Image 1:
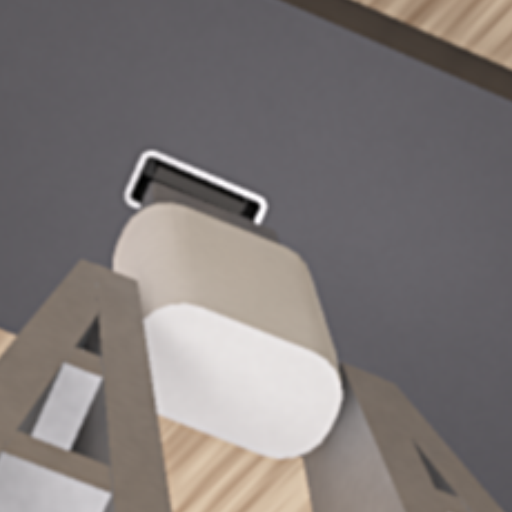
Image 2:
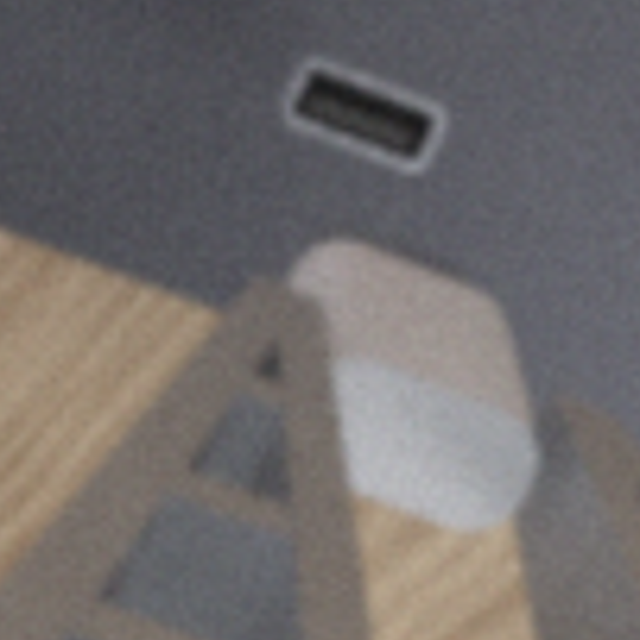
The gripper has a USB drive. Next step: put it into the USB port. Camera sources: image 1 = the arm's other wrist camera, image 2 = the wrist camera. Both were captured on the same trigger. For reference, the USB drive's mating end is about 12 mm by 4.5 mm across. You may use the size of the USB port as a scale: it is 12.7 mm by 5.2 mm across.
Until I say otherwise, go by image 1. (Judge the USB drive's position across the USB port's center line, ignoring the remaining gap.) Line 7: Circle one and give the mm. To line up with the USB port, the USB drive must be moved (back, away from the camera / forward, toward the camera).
Back, away from the camera, 5.0 mm

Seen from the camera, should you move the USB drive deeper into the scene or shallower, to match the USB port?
Deeper

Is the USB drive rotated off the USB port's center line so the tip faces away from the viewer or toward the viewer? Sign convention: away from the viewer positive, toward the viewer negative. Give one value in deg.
-1

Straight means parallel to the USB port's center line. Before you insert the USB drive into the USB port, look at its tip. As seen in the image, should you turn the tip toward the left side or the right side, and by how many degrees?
The right side, 3 degrees

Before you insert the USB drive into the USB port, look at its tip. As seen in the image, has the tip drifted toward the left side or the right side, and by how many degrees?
The left side, 3 degrees
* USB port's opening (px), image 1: [195, 201]
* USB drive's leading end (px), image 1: [204, 227]
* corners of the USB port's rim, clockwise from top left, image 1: [148, 153], [263, 203], [242, 248], [127, 198]
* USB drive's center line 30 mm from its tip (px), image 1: [226, 352]
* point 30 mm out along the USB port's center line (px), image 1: [192, 295]
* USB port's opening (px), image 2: [364, 115]
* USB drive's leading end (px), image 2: [385, 266]
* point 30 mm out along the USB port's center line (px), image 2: [405, 223]
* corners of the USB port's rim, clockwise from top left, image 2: [310, 62], [442, 115], [418, 167], [286, 115]
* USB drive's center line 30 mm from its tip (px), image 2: [408, 411]
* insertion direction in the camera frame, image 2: [-0.06, -0.31, 0.95]
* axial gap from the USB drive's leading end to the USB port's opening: 26.0 mm
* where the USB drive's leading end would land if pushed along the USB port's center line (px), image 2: [353, 168]
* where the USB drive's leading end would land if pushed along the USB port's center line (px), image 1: [205, 153]
